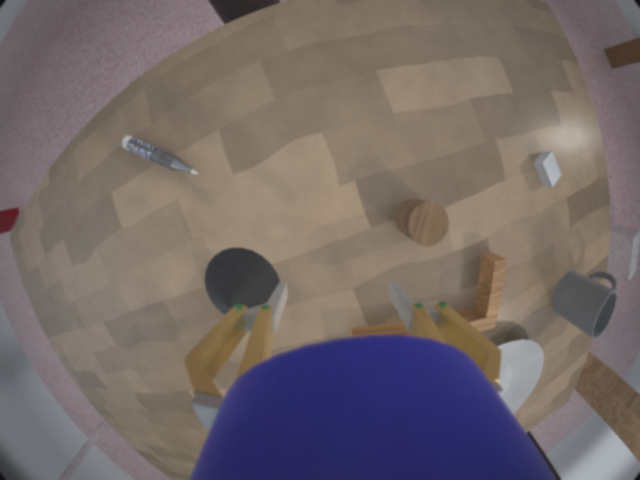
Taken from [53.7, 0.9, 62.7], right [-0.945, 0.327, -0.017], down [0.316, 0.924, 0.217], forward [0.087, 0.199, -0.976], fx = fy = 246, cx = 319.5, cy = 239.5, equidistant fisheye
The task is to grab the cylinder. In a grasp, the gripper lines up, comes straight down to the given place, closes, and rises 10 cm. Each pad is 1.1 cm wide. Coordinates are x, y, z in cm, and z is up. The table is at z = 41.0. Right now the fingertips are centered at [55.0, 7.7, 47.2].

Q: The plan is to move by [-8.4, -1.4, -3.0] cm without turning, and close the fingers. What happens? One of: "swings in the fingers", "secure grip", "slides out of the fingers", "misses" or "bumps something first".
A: secure grip
